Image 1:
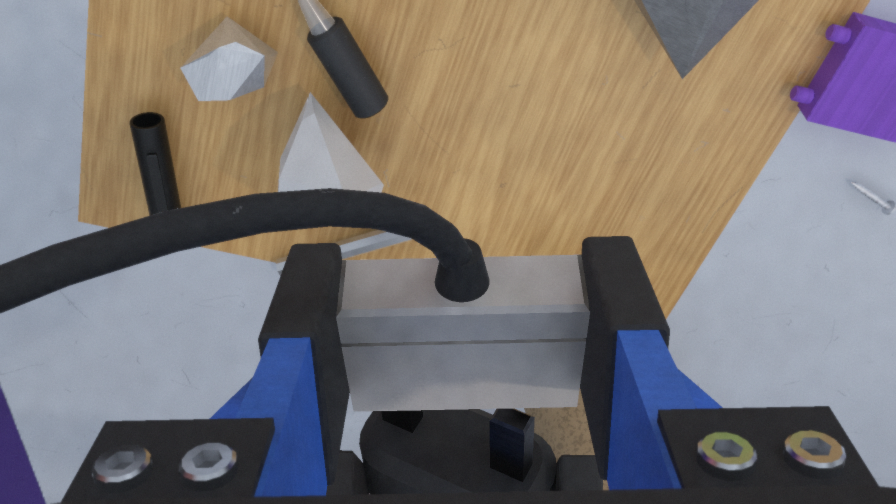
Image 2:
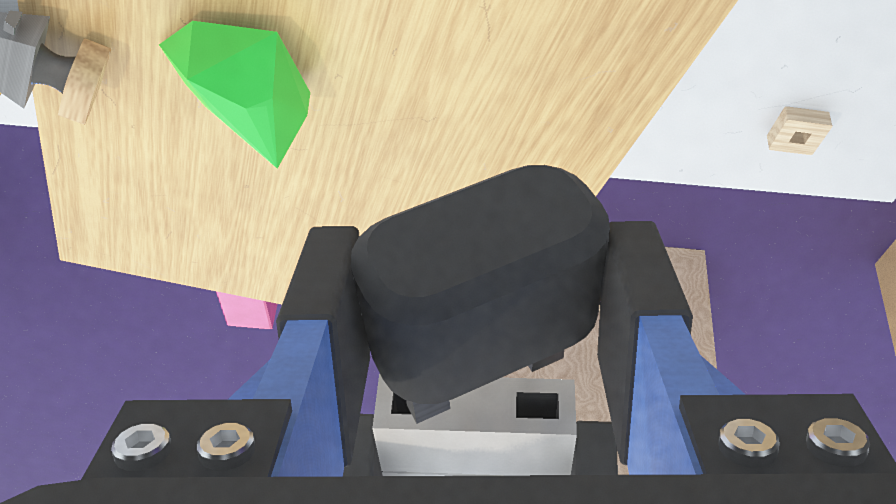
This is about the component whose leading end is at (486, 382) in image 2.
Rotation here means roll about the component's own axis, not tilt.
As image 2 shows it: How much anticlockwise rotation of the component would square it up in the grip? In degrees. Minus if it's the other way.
-26
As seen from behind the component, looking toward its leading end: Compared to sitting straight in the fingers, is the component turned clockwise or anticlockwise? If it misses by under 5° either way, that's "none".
anticlockwise
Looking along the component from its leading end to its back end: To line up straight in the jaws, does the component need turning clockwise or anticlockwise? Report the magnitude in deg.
anticlockwise, 26°
